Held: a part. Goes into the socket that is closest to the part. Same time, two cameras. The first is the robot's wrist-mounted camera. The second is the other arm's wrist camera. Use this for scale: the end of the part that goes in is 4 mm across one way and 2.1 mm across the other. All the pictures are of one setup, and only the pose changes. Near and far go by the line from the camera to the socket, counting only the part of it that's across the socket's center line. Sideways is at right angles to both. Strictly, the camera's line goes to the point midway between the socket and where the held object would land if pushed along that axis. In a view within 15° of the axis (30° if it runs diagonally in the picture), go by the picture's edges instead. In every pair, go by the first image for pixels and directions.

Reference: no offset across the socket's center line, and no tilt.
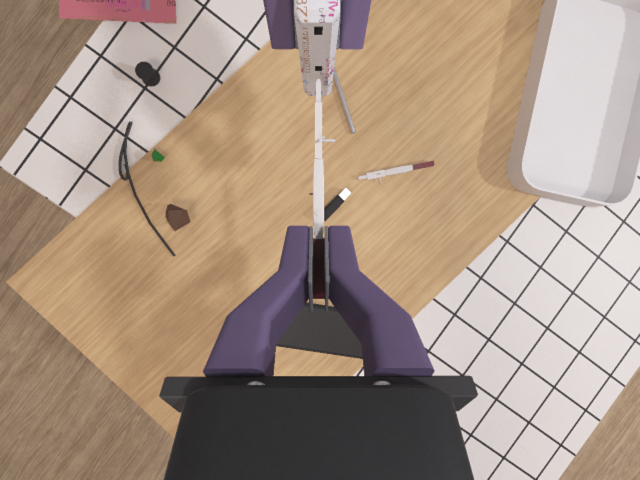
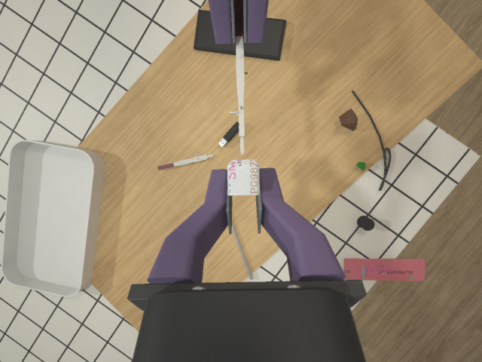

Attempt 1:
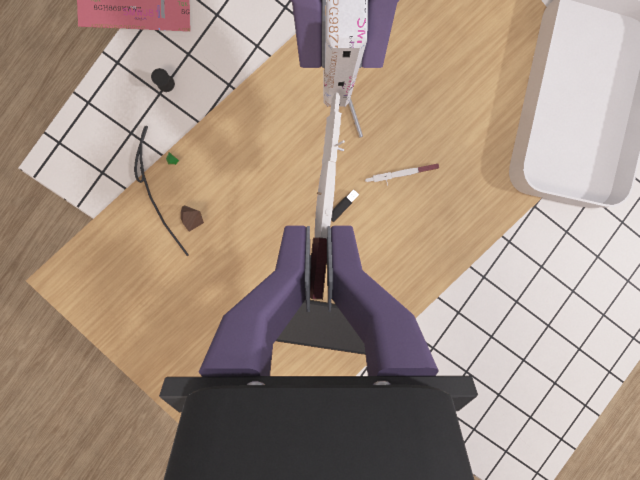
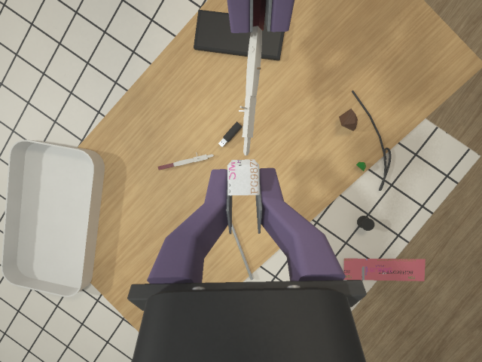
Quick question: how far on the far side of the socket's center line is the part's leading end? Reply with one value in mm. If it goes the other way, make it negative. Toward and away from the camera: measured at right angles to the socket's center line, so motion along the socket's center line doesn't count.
0
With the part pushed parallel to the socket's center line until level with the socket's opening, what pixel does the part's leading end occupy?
[336, 83]

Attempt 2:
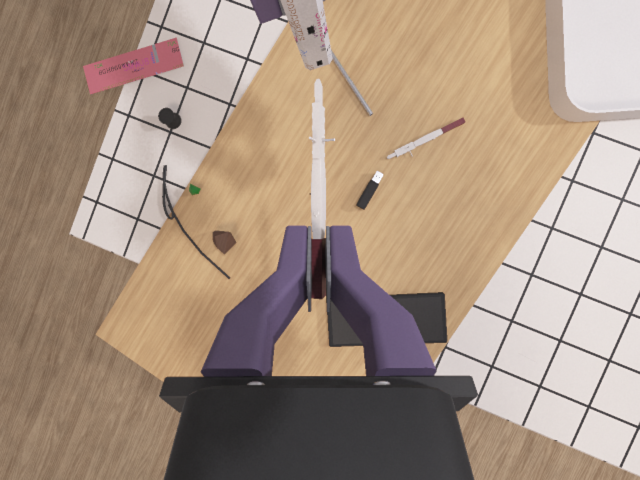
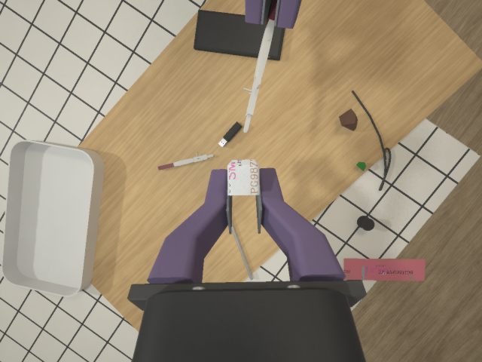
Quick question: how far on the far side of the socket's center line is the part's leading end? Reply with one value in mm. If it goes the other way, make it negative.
3
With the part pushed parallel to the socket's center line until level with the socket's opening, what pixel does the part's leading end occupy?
[307, 36]

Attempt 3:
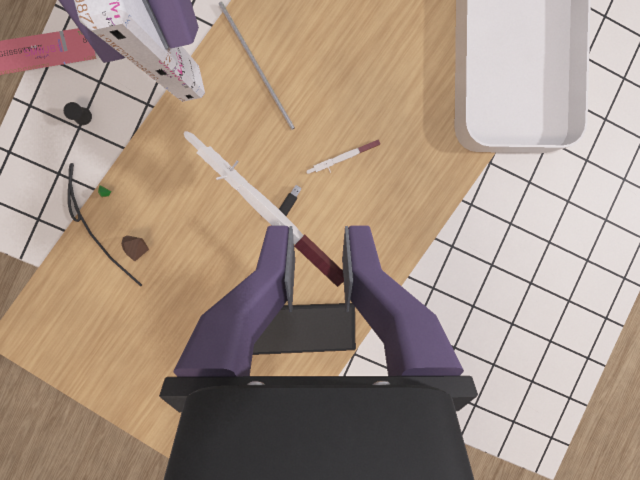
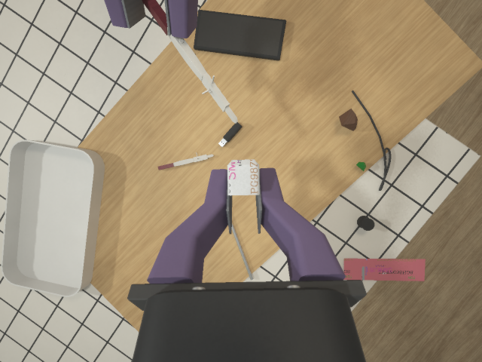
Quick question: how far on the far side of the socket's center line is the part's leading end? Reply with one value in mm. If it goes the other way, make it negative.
2
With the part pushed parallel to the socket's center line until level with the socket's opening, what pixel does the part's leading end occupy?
[171, 74]
